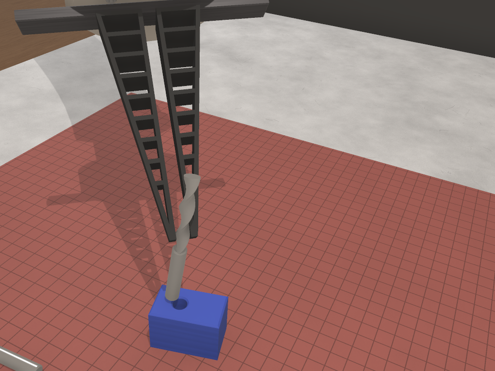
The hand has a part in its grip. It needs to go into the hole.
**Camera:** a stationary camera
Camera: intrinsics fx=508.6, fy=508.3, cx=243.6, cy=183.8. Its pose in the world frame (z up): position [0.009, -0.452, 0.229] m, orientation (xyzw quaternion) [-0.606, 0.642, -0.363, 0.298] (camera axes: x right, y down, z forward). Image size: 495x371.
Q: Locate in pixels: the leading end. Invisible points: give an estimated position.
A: [171, 296]

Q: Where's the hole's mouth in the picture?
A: [179, 303]

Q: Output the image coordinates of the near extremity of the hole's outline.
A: [180, 308]

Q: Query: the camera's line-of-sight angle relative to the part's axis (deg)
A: 37 degrees

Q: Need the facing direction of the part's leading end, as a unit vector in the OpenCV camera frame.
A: [-0.19, 0.75, 0.63]

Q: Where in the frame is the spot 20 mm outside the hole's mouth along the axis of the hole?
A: [179, 275]

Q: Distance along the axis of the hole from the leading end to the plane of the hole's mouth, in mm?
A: 3 mm

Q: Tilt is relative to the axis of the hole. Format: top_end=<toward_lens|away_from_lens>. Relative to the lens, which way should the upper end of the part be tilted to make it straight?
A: top_end=away_from_lens

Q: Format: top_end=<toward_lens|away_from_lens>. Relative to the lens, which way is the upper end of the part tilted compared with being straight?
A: top_end=toward_lens

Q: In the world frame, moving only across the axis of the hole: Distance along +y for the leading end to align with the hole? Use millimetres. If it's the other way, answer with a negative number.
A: -4

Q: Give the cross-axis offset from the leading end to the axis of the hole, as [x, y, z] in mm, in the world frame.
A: [-2.5, -4.2, 0.0]

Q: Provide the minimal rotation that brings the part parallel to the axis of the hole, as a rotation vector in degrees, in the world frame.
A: [-7, 7, 0]

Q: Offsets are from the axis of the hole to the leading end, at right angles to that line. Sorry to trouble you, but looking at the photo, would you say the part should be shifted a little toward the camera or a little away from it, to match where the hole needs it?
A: toward

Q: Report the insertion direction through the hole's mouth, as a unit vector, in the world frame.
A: [0.00, 0.00, -1.00]

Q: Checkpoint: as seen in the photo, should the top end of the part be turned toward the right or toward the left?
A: left
